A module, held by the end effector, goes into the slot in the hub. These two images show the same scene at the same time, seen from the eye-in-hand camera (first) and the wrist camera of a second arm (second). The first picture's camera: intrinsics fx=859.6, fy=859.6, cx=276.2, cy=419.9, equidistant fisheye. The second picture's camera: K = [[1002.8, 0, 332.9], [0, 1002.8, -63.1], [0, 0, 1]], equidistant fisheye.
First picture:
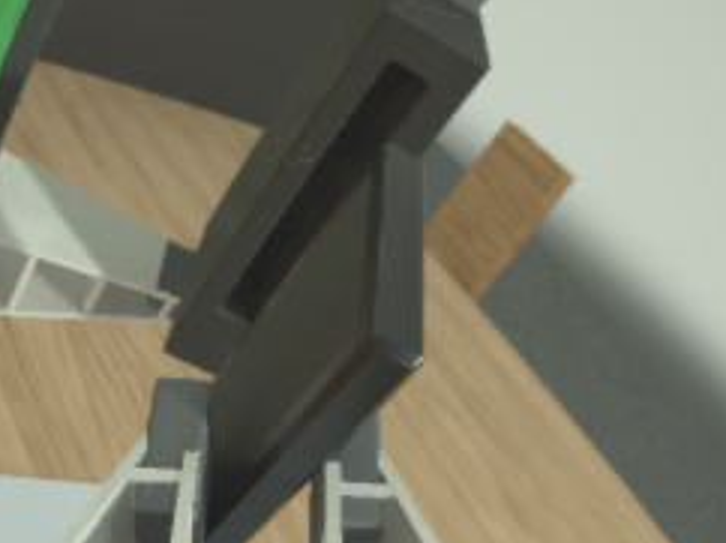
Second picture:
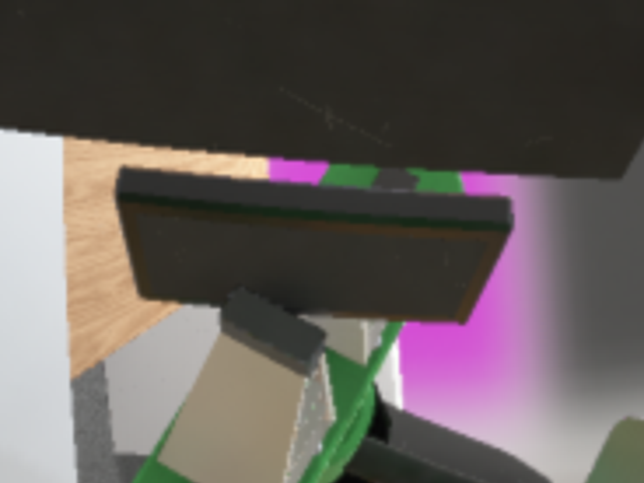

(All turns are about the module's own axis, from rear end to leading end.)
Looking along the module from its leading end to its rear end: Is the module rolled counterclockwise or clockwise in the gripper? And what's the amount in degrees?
Counterclockwise, 25°
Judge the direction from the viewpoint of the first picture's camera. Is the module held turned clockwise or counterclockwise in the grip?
Clockwise
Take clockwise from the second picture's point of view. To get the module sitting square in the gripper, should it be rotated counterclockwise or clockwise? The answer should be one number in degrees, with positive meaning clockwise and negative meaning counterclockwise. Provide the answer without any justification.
25
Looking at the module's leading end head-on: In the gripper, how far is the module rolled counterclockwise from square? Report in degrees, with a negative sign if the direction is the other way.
25
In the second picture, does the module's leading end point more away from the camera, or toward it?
Toward
